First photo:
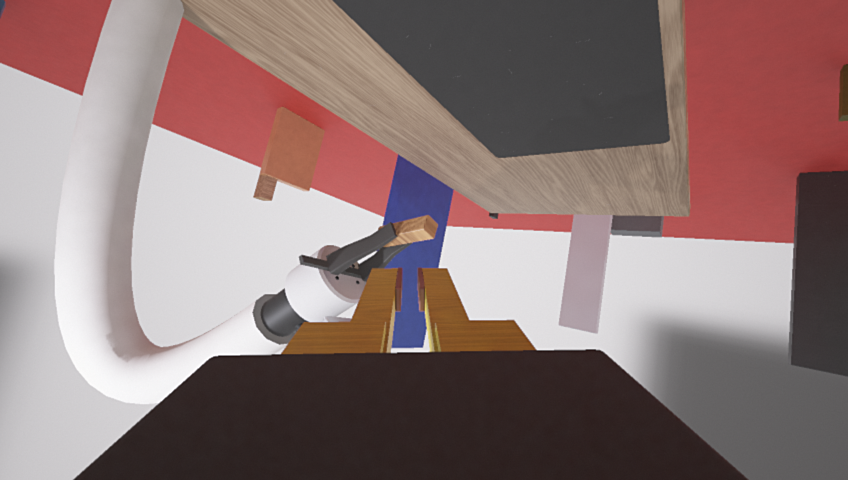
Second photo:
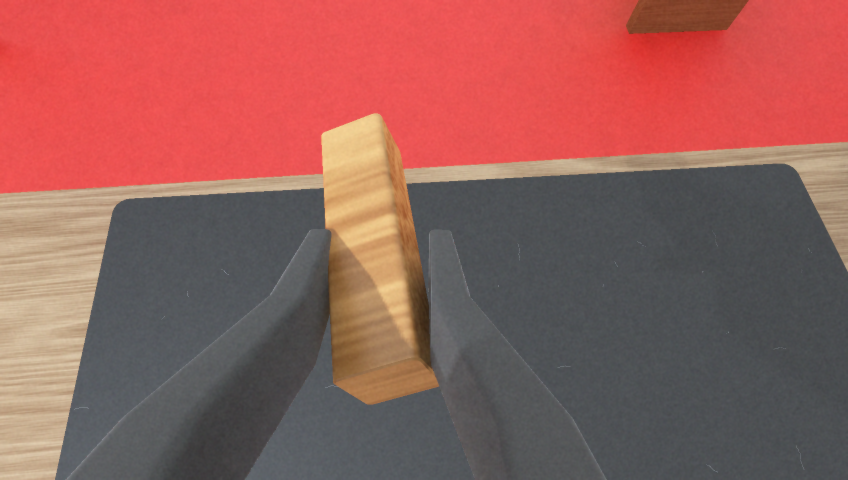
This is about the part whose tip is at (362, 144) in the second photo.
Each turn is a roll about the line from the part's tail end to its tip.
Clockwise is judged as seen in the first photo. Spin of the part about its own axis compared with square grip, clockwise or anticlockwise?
Clockwise
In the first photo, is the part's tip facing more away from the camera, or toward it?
Toward
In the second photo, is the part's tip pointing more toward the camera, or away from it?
Away
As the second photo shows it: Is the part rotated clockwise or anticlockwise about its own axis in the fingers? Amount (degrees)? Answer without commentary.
19° anticlockwise
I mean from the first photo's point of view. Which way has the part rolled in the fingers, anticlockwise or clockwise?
Clockwise
